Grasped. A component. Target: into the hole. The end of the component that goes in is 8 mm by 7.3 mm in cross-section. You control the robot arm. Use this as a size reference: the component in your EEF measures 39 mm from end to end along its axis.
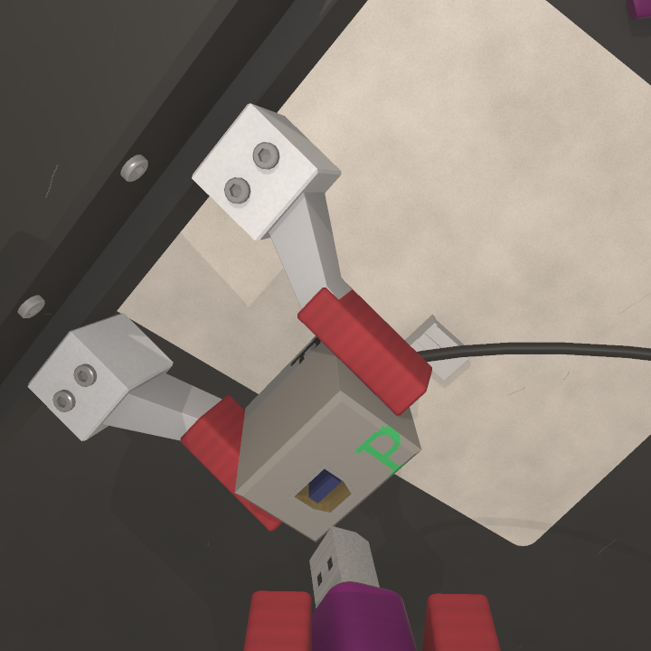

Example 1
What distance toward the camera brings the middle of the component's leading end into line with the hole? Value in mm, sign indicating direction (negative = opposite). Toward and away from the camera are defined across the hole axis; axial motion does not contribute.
-1.8

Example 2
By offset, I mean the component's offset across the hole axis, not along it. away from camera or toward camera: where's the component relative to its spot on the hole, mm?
toward camera, 1.8 mm

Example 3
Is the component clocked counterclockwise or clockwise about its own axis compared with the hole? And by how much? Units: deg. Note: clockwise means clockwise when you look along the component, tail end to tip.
counterclockwise, 15°

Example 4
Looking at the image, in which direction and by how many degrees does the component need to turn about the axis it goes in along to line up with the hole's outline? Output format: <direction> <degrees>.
clockwise 15

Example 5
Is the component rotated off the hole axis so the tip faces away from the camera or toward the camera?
toward

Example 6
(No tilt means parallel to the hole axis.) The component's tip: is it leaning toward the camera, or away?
toward
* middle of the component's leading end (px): (340, 547)
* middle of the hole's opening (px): (325, 493)
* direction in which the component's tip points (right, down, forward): [-0.13, -0.48, 0.87]
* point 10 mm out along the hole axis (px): (327, 534)
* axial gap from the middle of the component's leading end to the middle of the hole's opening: 14.8 mm
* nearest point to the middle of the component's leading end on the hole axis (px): (328, 556)
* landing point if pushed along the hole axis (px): (335, 484)
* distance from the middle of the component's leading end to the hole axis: 2.7 mm
